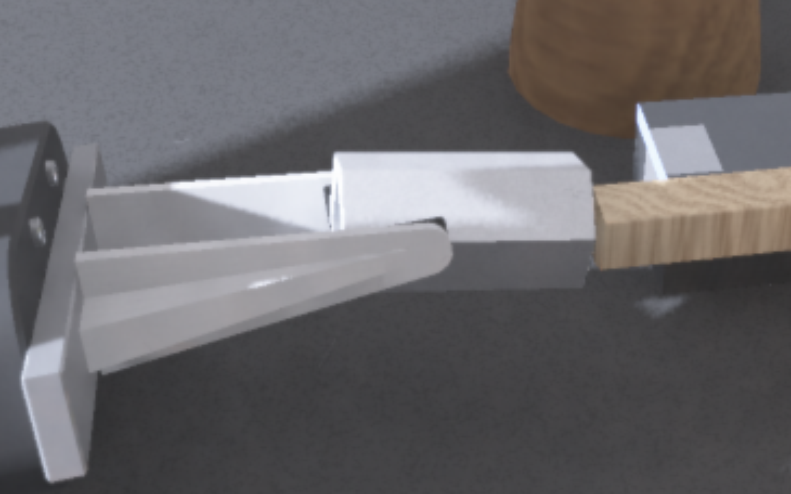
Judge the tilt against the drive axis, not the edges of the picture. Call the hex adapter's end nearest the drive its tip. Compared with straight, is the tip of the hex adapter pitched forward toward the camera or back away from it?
The tip is pitched back away from the camera.
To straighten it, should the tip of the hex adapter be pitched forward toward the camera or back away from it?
The tip should be pitched forward toward the camera.
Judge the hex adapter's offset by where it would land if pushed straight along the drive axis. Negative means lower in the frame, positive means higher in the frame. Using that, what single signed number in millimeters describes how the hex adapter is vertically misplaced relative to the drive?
+2.0 mm
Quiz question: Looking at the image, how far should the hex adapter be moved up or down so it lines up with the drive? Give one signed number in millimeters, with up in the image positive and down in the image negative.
-2.0 mm
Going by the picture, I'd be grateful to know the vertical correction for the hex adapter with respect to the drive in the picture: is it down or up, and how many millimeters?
Down, 2.0 mm
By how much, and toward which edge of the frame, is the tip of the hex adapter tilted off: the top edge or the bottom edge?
5° toward the bottom edge
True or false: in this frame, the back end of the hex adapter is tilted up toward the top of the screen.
True
